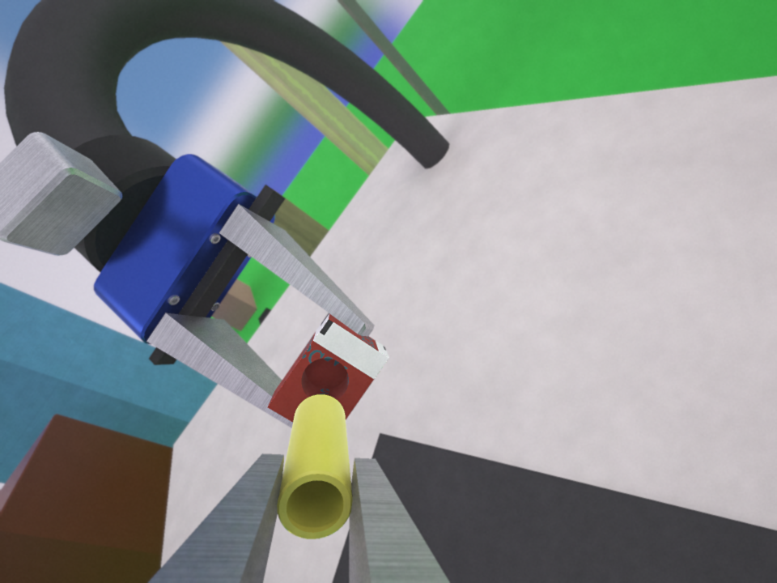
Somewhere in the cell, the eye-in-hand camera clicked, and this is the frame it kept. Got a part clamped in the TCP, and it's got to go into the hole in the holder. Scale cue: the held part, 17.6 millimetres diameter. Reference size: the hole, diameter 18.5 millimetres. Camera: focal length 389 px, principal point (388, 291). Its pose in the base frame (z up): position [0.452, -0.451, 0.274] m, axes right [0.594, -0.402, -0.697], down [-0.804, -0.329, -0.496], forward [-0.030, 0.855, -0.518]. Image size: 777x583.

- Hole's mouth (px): (325, 380)
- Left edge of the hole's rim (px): (301, 378)
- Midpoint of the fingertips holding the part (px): (317, 478)
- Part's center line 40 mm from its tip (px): (316, 490)
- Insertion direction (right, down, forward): [-0.12, -0.12, 0.99]
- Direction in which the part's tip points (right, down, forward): [-0.15, -0.13, 0.98]
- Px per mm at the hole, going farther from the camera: 2.5
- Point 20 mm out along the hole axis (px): (322, 401)
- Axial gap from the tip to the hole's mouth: 18.0 mm
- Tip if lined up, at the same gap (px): (323, 399)
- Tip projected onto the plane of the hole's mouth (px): (322, 398)

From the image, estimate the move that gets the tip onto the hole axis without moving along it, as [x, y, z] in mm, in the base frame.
[6.4, 1.2, 3.0]

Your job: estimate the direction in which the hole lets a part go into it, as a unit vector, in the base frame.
[0.00, 0.93, -0.37]

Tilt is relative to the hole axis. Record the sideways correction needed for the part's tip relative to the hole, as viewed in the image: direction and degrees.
Right, 1.9°

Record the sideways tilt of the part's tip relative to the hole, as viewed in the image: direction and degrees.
Left, 1.9°

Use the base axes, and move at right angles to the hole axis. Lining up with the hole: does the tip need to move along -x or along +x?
+x

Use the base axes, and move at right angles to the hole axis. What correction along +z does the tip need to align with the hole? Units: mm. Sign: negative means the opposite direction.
+3.0

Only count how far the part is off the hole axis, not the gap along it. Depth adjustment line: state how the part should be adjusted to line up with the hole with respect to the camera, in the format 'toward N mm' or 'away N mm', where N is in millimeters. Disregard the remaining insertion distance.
toward 7.2 mm

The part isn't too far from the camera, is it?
Yes, it is.
